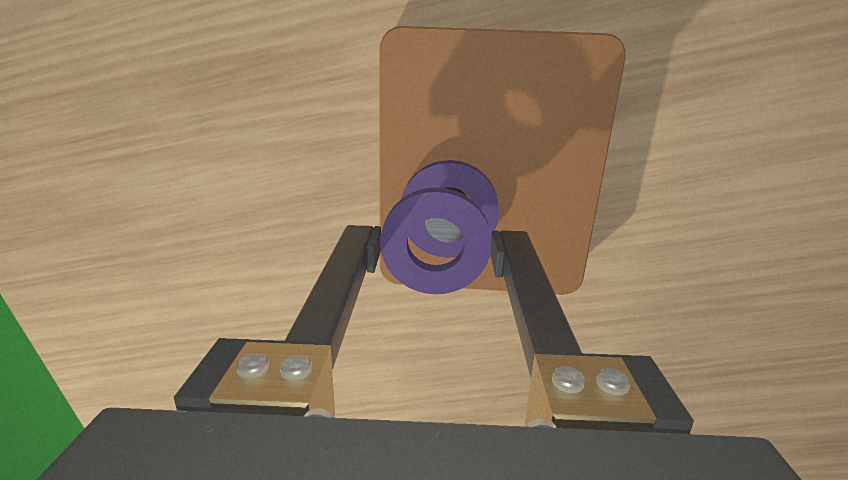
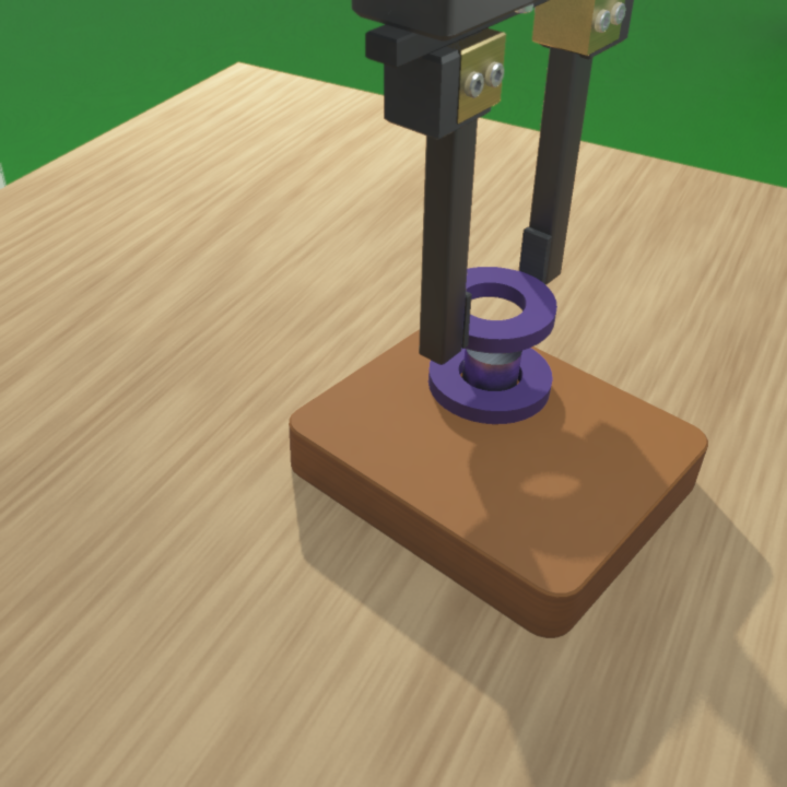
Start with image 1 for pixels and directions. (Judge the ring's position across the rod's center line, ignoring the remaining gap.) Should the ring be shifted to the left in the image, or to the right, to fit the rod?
It should be shifted to the right.
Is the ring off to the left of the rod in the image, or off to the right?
It's off to the left.
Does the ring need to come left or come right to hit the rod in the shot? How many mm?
Right, 4.0 mm
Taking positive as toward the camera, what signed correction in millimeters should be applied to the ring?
+5.0 mm
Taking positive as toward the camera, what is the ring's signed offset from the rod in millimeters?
-5.0 mm
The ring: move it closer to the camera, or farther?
Closer
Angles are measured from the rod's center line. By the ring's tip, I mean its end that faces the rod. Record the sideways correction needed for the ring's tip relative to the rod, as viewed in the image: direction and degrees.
Right, 2°
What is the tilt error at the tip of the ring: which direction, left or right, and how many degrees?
Left, 2°
